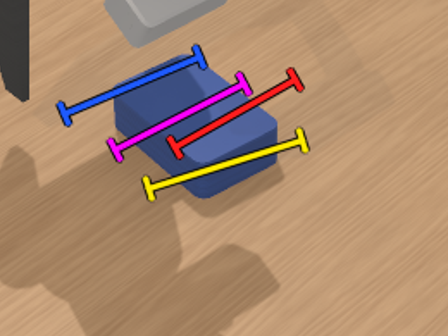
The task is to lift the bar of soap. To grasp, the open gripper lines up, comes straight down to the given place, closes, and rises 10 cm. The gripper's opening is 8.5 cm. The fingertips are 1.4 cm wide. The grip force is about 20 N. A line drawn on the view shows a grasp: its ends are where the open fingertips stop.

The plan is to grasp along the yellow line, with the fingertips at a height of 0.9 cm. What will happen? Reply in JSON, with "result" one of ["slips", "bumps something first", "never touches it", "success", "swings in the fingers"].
{"result": "success"}
